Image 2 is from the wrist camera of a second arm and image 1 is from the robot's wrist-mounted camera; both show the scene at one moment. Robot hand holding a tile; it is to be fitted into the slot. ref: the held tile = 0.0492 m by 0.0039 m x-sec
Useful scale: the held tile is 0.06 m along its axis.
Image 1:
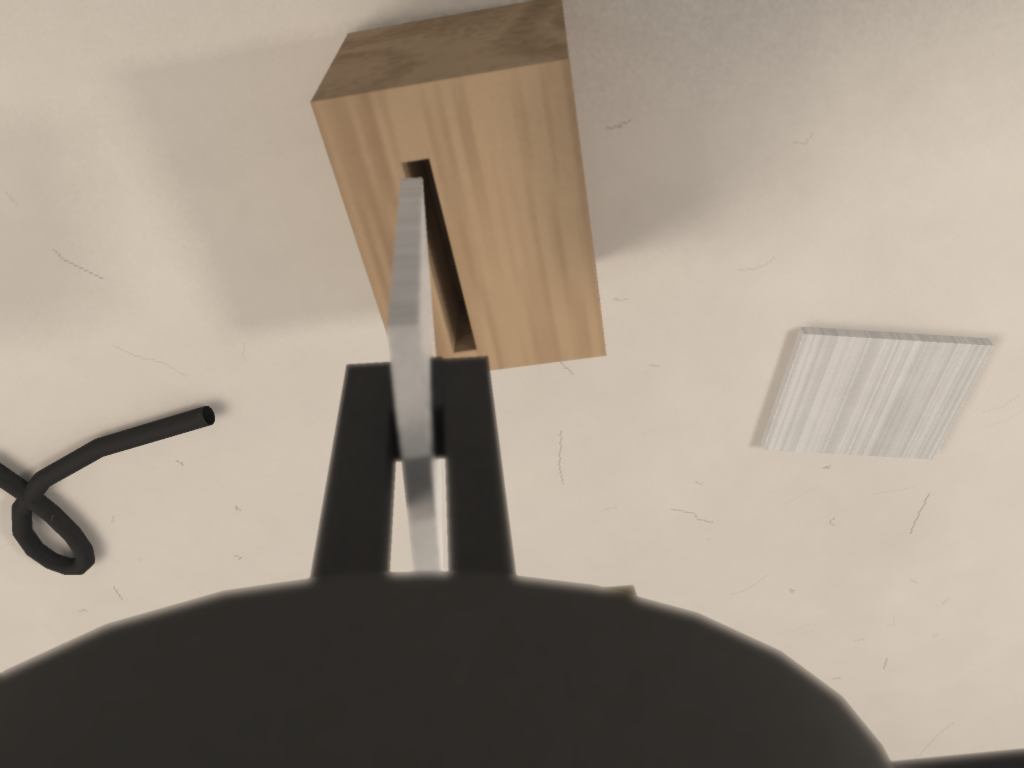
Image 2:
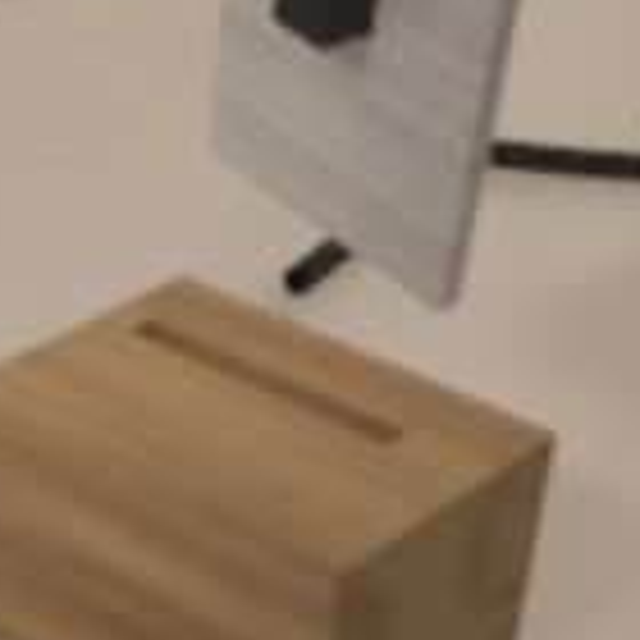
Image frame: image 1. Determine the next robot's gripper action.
Swing the tile's tail end 4° left and 9° away from the camera, pivoting on its leading end. Turn it 9° counterclockwise, as seen from its tail end. Shift the tile 3.1 mm right and 8.6 mm away from the camera. Then push it straight in.
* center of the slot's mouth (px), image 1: [442, 264]
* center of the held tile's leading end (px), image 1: [421, 300]
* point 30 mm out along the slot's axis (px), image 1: [430, 340]
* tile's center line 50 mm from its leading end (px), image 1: [419, 443]
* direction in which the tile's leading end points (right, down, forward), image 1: [-0.09, -0.51, 0.85]
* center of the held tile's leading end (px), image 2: [328, 224]
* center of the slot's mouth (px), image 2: [264, 378]
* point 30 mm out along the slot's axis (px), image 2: [280, 197]
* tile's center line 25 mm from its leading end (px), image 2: [350, 68]
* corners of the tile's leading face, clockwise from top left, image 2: [208, 150], [228, 142], [458, 304], [438, 314]
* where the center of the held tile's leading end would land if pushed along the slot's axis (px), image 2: [309, 399]
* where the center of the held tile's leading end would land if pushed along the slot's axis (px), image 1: [434, 229]
